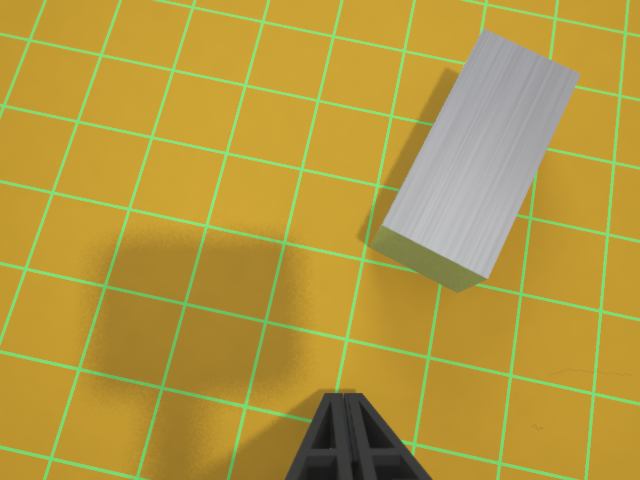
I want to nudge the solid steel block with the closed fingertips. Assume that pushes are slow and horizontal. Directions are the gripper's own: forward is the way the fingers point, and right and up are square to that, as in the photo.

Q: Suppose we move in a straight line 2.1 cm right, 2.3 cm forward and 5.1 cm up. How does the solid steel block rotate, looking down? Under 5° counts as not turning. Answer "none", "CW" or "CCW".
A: CW
